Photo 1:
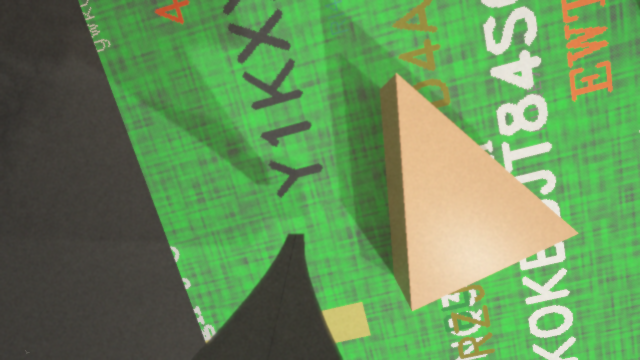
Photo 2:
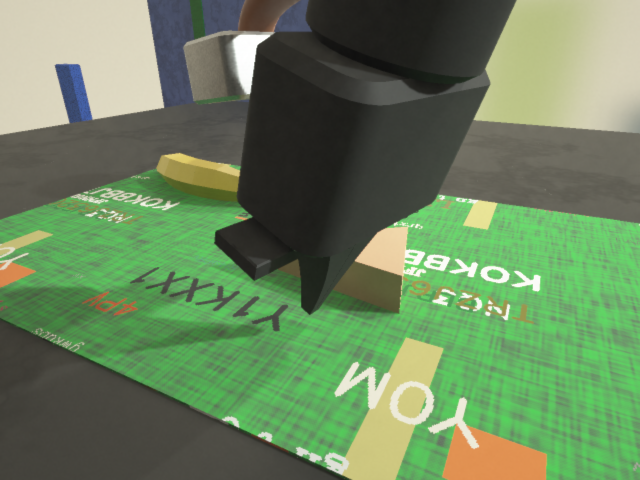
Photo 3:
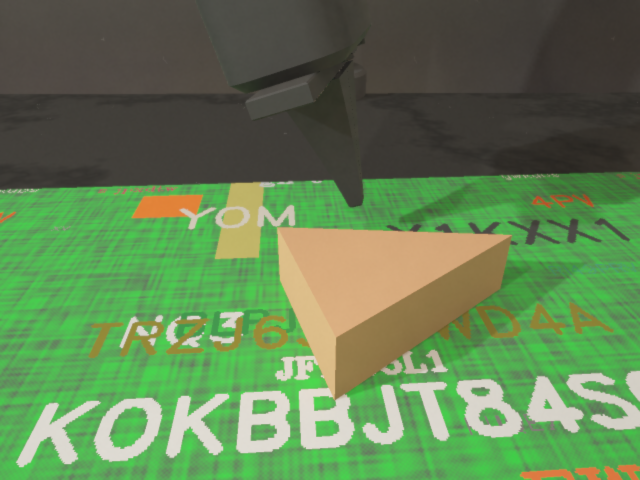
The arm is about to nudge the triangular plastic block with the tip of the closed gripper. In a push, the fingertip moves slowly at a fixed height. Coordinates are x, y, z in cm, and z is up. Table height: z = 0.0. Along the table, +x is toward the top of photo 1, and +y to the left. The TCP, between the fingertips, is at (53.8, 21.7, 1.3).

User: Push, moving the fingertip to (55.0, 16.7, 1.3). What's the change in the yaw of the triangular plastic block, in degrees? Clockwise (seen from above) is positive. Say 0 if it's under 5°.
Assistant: 0
